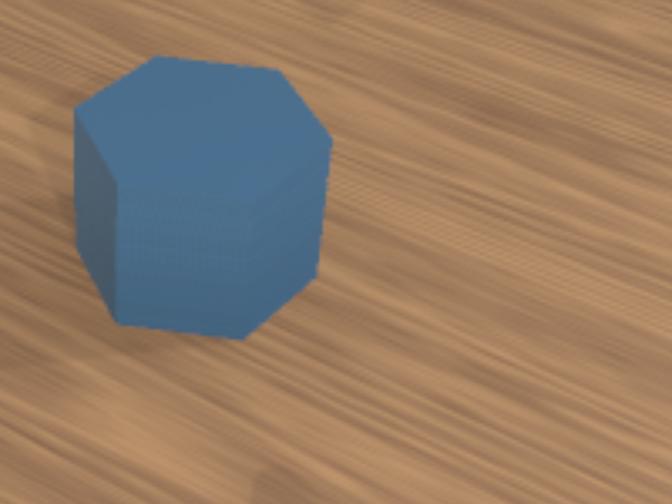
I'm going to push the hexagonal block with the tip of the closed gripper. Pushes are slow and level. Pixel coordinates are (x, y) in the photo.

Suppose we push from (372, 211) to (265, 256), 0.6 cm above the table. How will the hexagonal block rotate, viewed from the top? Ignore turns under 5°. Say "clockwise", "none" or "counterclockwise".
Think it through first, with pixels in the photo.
In the photo, it goes mostly left.
The center of mass is at (198, 194). Projected to the push's height, it's at (196, 242).
The push's line passes below the center of mass.
Pushing left, below the center of mass, turns it clockwise.
Answer: clockwise
